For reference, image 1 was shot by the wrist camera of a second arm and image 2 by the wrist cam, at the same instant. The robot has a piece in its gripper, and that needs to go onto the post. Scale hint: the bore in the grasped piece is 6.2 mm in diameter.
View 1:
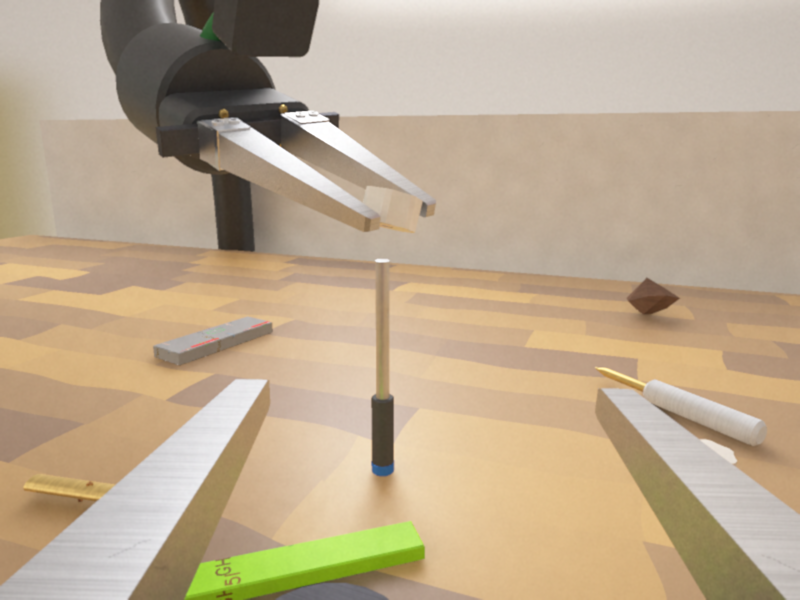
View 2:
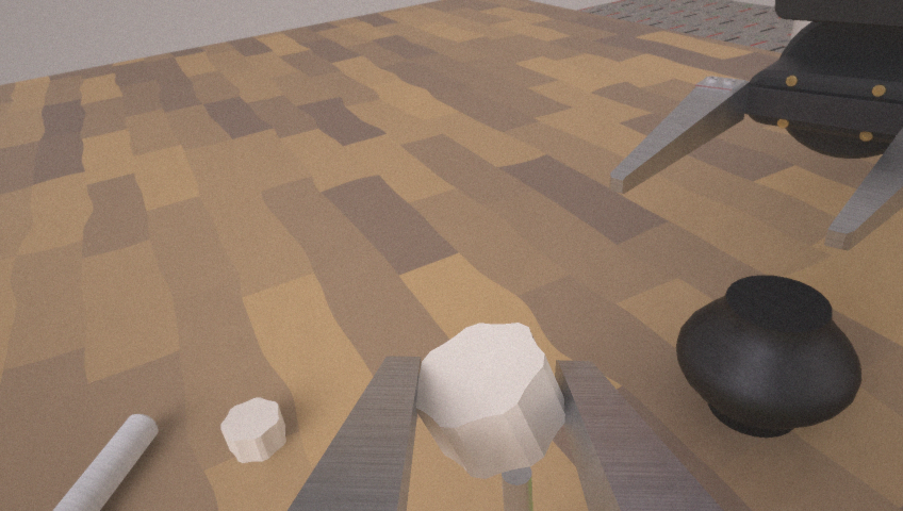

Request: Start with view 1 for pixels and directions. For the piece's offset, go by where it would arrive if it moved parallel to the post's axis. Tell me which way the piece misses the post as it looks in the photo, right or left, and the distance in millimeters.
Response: Right, 2 millimeters
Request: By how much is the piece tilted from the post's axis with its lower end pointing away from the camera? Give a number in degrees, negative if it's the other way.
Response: -11.8
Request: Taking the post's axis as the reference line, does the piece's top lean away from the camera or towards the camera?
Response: Away
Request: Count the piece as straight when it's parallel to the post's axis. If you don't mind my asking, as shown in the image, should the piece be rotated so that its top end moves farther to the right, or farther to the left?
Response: Its top end should move 13.2° farther to the left.
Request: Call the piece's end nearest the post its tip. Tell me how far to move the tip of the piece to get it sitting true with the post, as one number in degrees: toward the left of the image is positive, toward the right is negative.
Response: -13.2°
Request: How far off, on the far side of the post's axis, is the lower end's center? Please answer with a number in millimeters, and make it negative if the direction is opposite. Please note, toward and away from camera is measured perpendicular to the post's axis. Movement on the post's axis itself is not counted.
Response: 1
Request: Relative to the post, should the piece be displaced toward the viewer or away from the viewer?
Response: Toward the viewer
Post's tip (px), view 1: (382, 260)
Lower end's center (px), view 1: (386, 226)
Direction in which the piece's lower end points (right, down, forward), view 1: [-0.23, 0.97, 0.05]
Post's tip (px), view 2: (516, 472)
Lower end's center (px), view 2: (503, 421)
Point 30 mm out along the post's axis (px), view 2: (510, 354)
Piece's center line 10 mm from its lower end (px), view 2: (483, 383)
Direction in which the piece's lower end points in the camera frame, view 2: [0.39, 0.77, 0.51]
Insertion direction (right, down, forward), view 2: [0.09, 0.83, 0.55]
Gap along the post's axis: 14 mm
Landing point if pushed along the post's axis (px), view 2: (506, 472)
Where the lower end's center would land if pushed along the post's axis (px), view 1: (386, 260)
